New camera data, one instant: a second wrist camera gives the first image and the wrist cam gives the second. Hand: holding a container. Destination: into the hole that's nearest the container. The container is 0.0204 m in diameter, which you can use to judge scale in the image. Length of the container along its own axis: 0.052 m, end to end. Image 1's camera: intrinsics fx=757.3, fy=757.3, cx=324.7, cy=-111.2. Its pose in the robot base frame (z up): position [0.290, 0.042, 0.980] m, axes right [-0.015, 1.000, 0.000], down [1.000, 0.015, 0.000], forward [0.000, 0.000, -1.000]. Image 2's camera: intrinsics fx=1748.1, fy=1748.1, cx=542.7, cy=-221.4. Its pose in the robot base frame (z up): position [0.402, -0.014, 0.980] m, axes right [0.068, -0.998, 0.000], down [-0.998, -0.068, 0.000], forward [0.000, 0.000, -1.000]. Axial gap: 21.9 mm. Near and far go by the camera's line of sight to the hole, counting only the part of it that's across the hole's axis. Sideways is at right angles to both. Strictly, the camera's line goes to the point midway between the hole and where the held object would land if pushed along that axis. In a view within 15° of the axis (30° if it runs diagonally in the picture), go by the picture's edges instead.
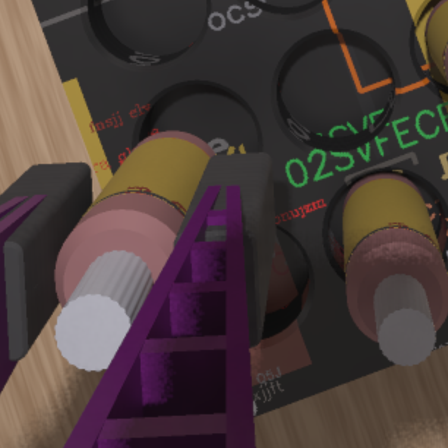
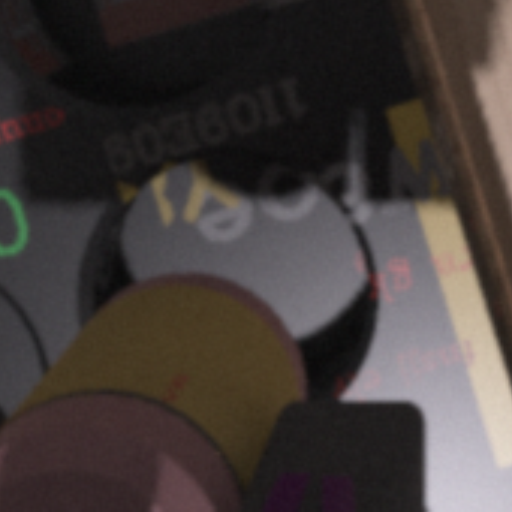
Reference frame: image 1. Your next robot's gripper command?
It's lined up and straight, so slide it straight in.
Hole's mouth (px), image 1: x=197, y=145
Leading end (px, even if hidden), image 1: x=175, y=178
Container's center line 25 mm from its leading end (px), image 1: x=144, y=236
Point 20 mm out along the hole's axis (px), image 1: x=180, y=179
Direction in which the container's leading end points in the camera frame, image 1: [0.01, 0.00, 1.00]
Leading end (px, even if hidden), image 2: x=191, y=382
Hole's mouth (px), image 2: x=227, y=297
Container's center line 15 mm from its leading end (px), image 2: x=153, y=448
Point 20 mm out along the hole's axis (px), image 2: x=186, y=365
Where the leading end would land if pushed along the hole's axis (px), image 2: x=235, y=306
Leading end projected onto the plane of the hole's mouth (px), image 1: x=193, y=141
